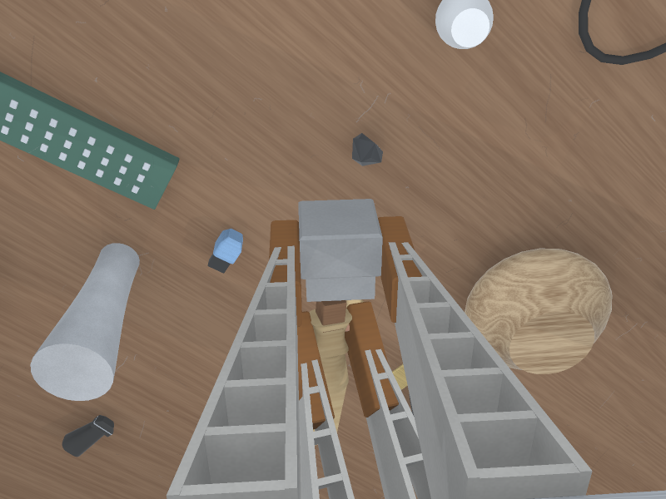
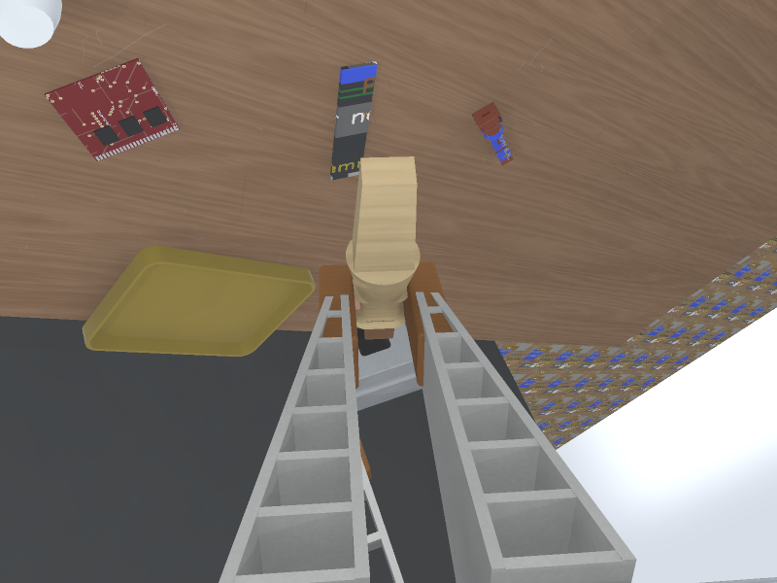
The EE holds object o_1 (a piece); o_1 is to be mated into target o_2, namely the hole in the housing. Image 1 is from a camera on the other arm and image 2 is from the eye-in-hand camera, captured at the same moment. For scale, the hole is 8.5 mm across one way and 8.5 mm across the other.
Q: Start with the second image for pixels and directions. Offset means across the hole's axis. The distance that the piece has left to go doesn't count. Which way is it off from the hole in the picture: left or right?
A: Right
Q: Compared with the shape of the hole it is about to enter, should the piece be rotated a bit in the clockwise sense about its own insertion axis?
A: No
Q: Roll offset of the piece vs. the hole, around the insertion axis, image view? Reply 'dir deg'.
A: cw 16
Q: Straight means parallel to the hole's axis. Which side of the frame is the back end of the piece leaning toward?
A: Right
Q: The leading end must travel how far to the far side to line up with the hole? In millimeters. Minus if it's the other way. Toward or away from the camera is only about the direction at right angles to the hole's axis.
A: -0.8
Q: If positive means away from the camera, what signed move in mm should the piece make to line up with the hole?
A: -0.8 mm
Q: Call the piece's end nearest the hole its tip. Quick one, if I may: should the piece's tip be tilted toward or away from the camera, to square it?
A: Away
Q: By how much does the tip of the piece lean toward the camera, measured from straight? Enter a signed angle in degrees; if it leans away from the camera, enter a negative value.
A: 4°
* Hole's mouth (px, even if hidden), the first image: [338, 282]
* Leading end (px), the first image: [331, 297]
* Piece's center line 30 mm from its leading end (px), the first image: [325, 364]
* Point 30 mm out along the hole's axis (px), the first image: [338, 353]
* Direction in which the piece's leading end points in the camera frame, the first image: [0.08, -0.83, -0.56]
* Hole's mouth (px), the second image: [371, 338]
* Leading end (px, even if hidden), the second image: [378, 326]
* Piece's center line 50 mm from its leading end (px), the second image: [385, 223]
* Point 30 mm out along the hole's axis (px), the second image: [367, 292]
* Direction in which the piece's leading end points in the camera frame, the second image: [-0.05, 0.50, 0.87]
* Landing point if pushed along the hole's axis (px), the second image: [378, 335]
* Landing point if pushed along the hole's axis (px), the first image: [331, 282]
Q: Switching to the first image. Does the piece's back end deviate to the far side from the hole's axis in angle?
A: Yes
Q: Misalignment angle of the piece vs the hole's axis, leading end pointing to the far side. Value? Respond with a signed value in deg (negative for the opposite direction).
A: -3
